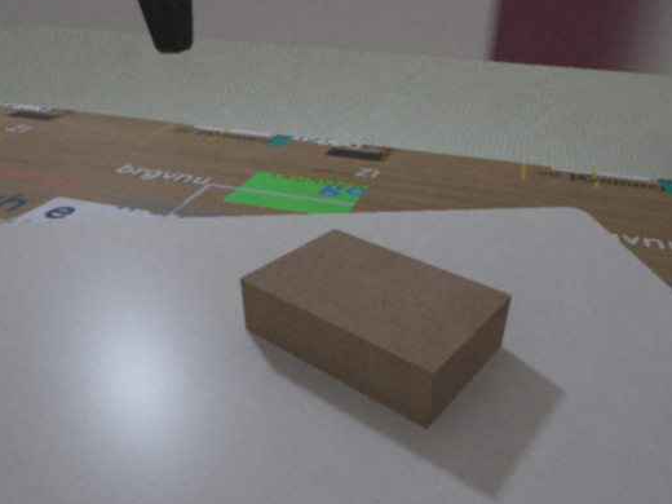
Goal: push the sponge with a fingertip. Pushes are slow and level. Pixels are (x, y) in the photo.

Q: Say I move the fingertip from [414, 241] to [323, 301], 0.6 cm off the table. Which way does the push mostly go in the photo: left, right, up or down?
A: left

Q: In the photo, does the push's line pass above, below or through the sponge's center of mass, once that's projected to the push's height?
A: Above it

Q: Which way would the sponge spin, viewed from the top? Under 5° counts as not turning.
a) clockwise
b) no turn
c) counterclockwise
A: c
